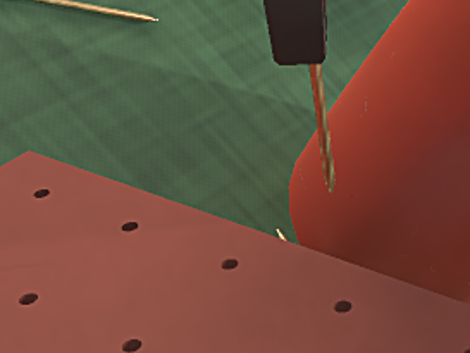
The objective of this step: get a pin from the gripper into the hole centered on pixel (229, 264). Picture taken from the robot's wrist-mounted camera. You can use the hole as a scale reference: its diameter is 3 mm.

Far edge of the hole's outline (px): (229, 258)
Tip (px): (331, 193)

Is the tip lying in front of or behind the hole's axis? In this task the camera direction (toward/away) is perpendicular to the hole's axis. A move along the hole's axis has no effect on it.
Behind

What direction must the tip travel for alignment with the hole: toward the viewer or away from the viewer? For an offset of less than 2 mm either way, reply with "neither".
neither

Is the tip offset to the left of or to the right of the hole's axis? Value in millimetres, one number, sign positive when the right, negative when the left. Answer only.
+18.8
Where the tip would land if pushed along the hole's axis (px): (336, 244)
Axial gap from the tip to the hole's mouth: 10.4 mm
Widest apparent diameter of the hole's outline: 18 px
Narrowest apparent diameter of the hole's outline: 10 px

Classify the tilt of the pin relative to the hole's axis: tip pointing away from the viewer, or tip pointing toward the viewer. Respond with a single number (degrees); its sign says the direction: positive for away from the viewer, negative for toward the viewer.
+7

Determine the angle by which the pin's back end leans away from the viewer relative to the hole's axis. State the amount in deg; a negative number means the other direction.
-7
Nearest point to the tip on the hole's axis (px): (218, 213)
